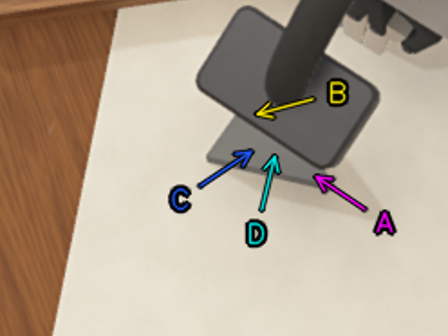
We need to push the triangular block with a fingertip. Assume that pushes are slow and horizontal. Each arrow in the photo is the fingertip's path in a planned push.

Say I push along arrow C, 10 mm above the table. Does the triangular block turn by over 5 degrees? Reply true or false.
true
